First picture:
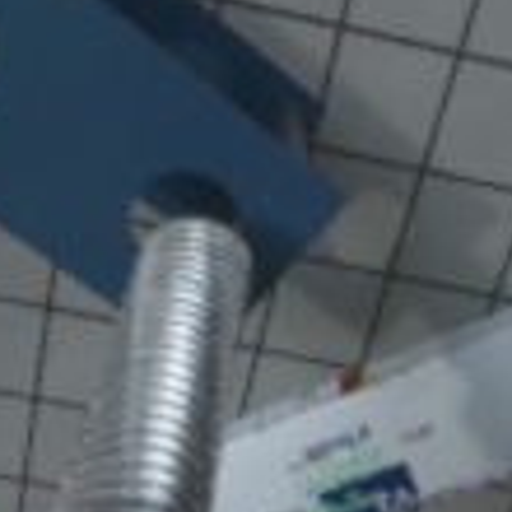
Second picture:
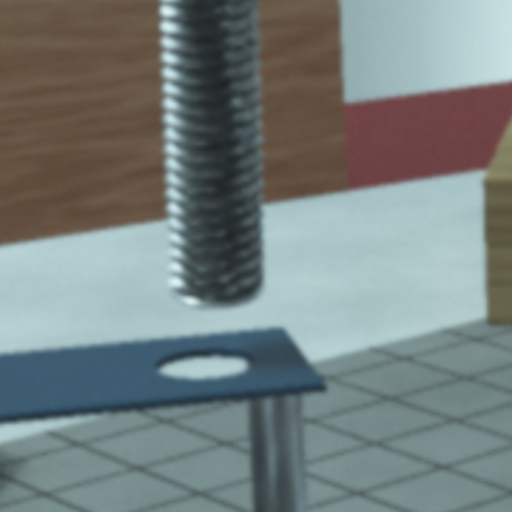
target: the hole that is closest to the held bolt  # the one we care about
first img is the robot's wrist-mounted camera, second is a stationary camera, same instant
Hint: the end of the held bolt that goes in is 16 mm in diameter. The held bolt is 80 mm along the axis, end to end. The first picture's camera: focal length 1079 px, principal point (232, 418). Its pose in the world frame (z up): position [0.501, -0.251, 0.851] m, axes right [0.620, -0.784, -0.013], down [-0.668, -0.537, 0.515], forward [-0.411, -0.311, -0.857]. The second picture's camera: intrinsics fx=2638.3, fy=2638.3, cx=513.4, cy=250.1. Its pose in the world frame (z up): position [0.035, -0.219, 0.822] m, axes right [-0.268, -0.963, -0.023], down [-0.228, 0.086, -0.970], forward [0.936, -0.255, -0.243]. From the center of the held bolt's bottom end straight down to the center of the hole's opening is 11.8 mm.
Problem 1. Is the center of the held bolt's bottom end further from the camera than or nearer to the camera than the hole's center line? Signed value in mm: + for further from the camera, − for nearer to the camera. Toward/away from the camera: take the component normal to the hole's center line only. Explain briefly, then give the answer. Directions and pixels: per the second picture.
The second picture: tip at (217, 292), hole at (206, 363)
The first picture: tip at (196, 265), hole at (185, 225)
Let g be the gap along the axis, d the offset away from the second picture's camera, and s the offset to the right in the second picture
s ≈ 2.4 mm
In the second picture it looks 11.5 mm out along the axis: 0.96 g + 0.28 d = 11.5
In the first picture it looks 5.1 mm out along the axis: 0.36 g - 0.74 d + 0.57 s = 5.1
Solving: g = 11.8 mm, d = 0.7 mm
So: 0.7
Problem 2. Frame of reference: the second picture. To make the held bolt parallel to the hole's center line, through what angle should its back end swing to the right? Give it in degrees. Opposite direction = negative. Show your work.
Tip at (217, 292)
30 mm back along its center line: (212, 118)
If it were straight, that would be at (208, 112)
The difference has a component of 4.1 px to the right
At about 6.28 px/mm, that's 4.1 / 6.28 = 0.7 mm
Its back end leans asin(0.7 / 30) = 1° that way, so its tip points to the left
So: -1
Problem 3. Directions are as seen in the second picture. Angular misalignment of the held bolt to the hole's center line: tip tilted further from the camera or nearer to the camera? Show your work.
If it were straight, the held bolt would be seen about 75° from end-on
It's seen about 68° from end-on
Its back end leans 75 - 68 = 7° nearer to the camera, so its tip points further from the camera
So: Further
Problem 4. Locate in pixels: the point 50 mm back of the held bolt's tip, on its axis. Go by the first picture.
(136, 503)
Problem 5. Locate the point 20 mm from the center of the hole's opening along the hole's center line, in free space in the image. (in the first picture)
(177, 280)
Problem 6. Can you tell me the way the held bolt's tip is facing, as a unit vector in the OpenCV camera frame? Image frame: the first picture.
[0.10, -0.60, 0.79]
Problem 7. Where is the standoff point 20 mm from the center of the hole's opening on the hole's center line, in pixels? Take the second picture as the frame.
(200, 245)
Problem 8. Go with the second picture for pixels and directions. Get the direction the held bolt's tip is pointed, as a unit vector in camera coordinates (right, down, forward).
[-0.02, 0.93, 0.37]
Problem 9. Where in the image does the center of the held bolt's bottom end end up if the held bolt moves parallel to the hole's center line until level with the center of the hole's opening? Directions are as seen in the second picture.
(221, 361)
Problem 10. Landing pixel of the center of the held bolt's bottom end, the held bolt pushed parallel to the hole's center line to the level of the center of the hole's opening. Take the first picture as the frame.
(199, 234)
